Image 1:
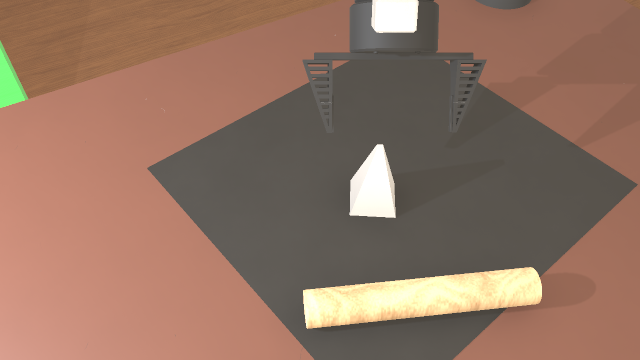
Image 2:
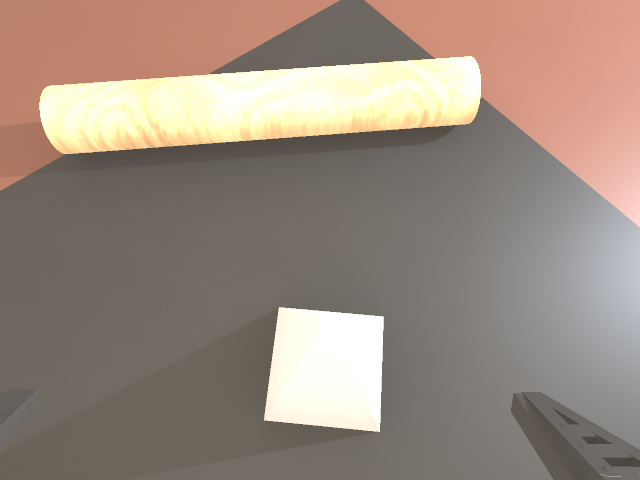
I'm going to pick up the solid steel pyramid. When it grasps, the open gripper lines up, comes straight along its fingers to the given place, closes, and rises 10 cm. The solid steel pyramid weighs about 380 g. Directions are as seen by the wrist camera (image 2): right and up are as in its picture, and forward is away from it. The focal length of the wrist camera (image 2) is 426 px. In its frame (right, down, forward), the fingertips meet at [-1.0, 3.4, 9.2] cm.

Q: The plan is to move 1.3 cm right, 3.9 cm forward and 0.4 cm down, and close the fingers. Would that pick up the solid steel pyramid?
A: Yes

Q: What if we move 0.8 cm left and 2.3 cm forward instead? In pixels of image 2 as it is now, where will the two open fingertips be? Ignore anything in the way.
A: [67, 366] and [441, 368]

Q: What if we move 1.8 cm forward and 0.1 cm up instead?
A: [86, 369] and [480, 372]
